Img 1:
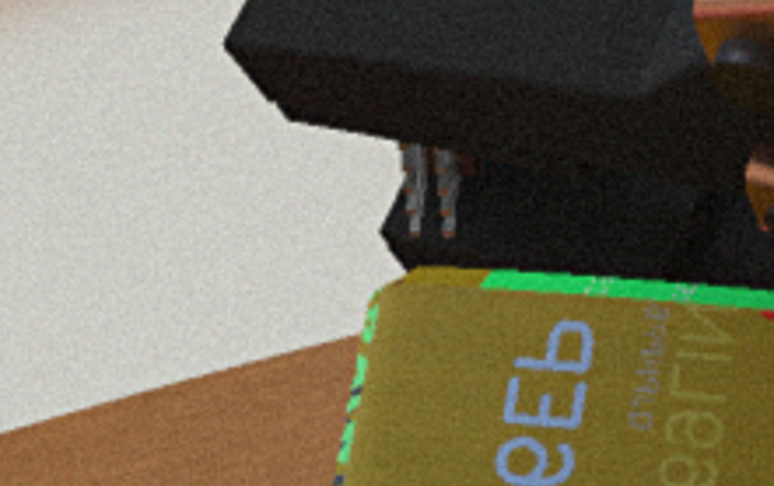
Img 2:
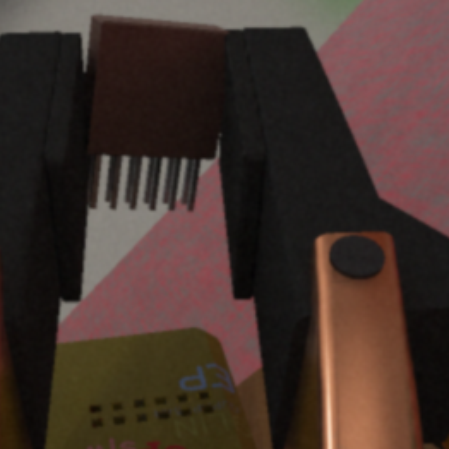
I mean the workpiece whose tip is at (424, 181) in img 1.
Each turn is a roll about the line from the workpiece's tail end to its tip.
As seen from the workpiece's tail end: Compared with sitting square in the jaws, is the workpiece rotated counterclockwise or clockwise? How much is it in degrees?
16° counterclockwise

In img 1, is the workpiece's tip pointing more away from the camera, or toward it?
toward

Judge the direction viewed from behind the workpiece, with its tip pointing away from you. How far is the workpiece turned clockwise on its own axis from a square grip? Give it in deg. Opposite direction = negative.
-16

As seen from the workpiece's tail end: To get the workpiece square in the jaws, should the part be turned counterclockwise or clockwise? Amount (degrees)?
16° clockwise
